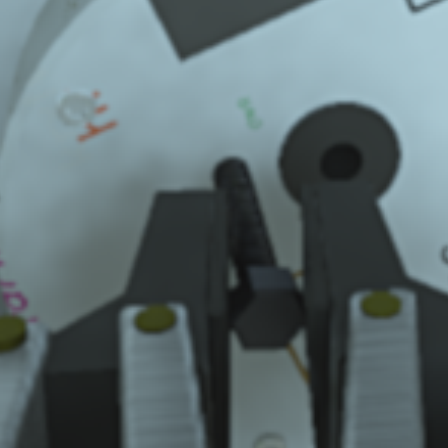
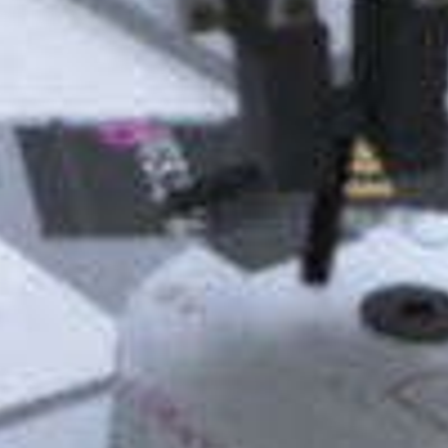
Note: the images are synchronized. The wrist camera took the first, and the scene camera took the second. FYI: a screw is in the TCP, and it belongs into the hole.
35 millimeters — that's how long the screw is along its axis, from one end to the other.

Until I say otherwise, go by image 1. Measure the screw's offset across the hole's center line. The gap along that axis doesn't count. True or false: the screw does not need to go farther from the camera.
False
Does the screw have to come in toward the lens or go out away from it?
out
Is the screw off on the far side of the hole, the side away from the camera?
No
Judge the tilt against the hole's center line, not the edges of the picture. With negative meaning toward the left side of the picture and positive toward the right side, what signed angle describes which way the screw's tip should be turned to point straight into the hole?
+2°
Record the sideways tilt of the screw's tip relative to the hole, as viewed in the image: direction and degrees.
Left, 2°
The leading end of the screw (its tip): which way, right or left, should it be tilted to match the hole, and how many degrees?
Right, 2°
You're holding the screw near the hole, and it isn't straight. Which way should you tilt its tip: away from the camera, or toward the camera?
away
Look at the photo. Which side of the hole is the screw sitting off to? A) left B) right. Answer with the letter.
A
